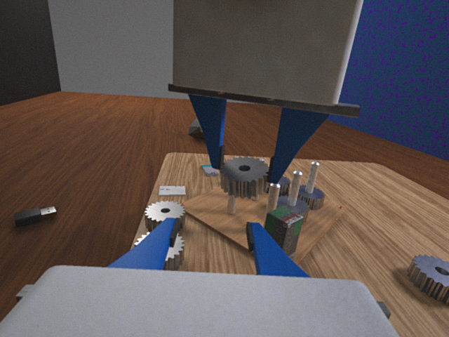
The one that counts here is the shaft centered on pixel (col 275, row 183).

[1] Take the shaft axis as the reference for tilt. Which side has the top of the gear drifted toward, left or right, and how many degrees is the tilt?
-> Left, 5°
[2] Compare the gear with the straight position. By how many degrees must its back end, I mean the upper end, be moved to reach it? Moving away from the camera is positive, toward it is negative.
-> +11°
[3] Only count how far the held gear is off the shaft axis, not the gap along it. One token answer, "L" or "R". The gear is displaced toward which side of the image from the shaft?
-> L
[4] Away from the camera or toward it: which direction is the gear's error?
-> Toward the camera.
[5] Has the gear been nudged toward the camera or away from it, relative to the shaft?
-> Toward it
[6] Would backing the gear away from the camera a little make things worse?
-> No
